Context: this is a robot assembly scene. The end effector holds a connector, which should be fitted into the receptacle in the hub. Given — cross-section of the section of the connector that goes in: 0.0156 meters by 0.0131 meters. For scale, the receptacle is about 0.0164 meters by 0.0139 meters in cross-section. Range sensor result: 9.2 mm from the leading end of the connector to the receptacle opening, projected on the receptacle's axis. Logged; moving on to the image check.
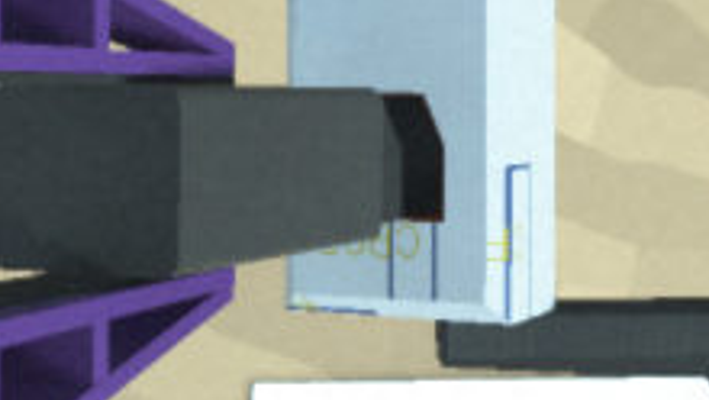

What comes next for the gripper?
It's lined up and straight, so slide it straight in.
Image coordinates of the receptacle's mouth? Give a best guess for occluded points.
(376, 156)
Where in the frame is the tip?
(338, 159)
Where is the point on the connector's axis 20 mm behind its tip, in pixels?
(244, 166)
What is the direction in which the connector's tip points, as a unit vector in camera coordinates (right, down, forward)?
[0.37, 0.00, 0.93]
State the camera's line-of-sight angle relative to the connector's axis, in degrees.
28
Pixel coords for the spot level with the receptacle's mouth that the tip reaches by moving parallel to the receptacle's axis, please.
(376, 156)
